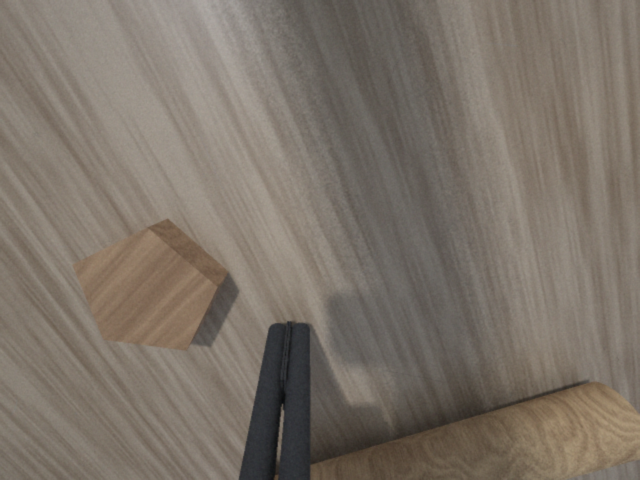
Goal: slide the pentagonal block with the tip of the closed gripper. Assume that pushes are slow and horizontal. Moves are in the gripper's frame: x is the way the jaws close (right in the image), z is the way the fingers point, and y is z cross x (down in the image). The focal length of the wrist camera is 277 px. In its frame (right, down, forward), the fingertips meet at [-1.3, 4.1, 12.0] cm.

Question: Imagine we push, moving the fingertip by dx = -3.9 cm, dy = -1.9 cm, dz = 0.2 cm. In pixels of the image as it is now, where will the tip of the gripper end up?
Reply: [191, 296]

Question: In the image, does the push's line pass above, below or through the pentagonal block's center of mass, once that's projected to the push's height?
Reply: Through it

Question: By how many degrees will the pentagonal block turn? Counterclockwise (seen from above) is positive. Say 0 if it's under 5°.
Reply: 0
